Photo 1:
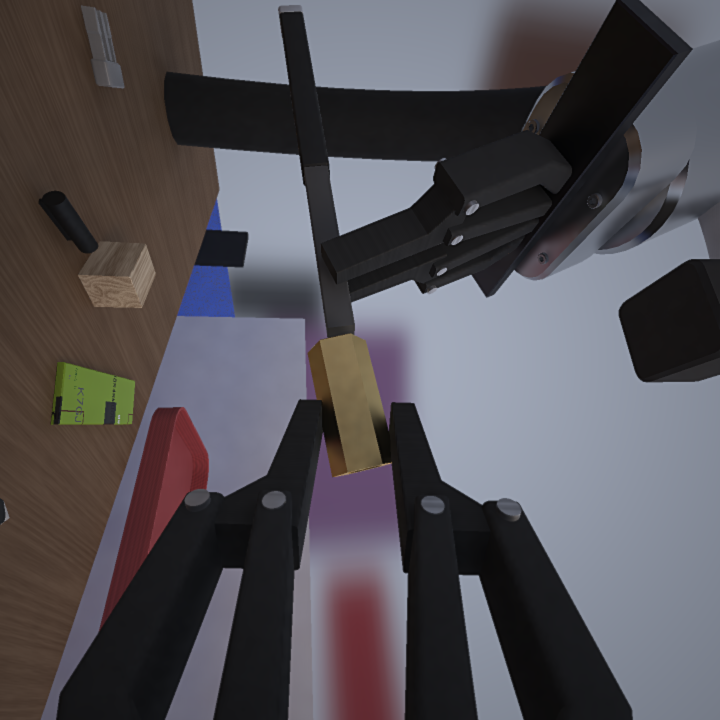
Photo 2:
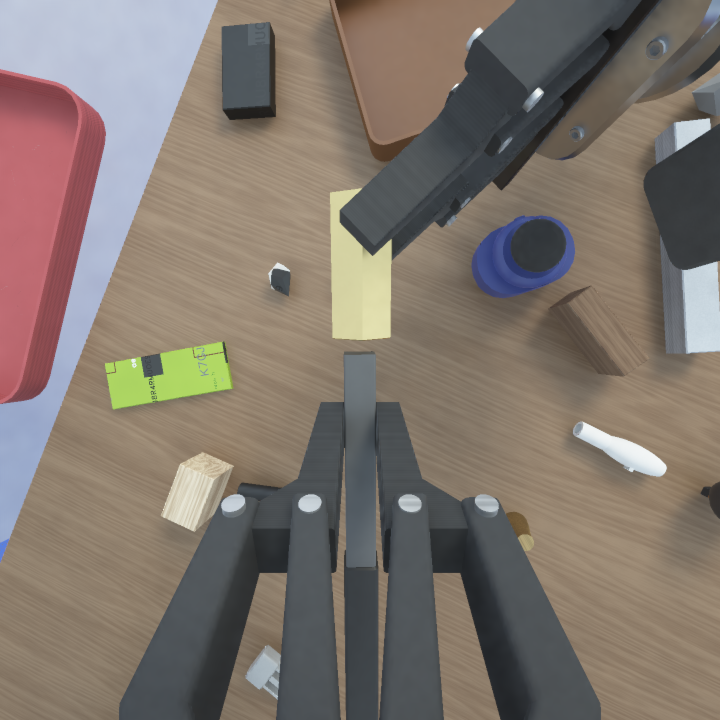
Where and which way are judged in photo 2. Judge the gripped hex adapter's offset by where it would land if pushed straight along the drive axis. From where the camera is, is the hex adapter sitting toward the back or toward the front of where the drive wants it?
back
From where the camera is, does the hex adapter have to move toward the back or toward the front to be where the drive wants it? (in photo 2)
front
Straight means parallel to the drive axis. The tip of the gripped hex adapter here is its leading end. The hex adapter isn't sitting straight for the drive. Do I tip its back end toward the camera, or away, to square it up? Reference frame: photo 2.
Away
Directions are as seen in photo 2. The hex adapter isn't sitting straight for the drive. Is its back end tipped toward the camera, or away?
Toward
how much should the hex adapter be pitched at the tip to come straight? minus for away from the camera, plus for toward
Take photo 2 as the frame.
+4°
